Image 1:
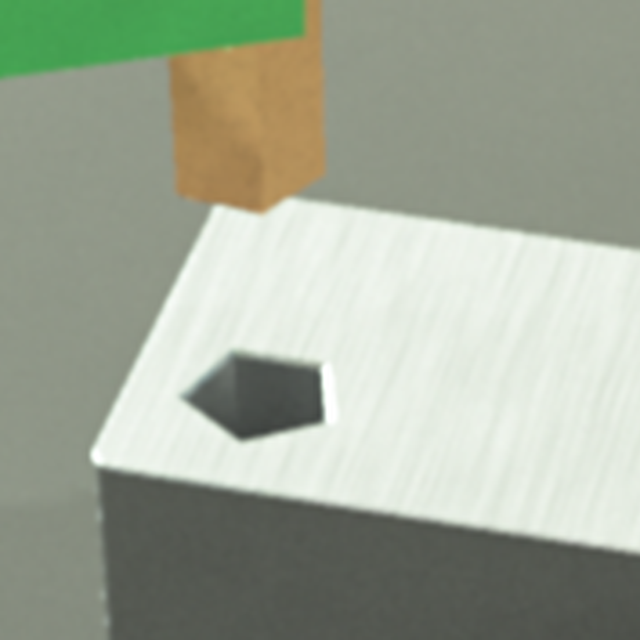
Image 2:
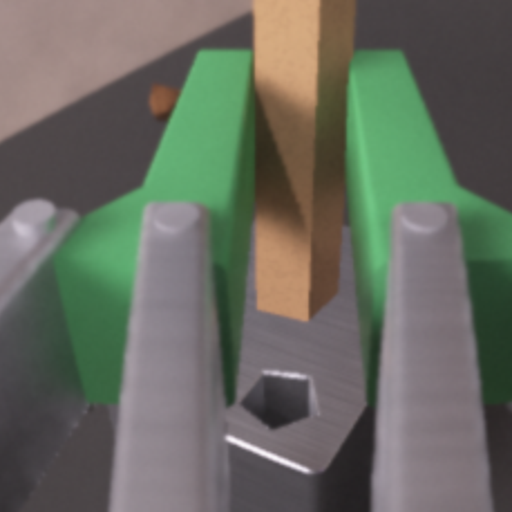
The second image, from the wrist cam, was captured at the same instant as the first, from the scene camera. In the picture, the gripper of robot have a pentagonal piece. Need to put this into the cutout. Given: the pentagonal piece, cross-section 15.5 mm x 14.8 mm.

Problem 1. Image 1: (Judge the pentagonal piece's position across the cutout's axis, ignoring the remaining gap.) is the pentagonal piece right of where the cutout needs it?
no
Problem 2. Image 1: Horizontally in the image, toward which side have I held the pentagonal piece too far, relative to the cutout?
The left.
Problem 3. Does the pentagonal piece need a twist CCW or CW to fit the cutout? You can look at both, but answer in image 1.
It needs a 27° twist CW.
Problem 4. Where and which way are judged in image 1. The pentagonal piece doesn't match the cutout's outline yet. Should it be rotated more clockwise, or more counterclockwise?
It should be rotated more clockwise.
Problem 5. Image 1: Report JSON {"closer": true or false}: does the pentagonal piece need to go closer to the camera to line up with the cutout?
{"closer": false}
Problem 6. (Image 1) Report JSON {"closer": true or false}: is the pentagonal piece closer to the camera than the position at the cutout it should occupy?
{"closer": true}
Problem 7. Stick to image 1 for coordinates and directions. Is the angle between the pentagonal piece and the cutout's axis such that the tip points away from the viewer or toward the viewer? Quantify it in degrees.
1° away
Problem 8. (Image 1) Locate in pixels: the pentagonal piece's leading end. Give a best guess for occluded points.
(246, 176)
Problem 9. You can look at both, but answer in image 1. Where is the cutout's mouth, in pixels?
(262, 394)
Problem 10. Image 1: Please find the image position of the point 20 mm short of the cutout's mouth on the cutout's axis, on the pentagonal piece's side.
(257, 238)
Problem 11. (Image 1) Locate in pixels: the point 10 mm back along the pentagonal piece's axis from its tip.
(242, 93)
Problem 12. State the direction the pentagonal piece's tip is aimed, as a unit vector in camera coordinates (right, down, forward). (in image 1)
[-0.06, 0.70, 0.71]
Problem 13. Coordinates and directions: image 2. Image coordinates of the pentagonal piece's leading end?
(293, 295)
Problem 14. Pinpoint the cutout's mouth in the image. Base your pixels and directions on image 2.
(280, 398)
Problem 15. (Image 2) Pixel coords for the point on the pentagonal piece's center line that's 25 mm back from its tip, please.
(296, 181)
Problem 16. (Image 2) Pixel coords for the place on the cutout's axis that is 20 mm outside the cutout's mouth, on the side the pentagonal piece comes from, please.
(278, 328)
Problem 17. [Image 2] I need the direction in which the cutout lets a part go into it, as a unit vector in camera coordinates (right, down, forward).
[0.00, 0.88, 0.48]
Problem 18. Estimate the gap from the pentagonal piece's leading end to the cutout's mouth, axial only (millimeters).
29.7
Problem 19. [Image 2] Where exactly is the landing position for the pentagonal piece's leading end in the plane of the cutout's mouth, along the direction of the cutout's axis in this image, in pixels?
(294, 403)
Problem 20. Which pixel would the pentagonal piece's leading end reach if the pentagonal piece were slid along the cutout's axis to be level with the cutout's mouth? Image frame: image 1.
(253, 412)
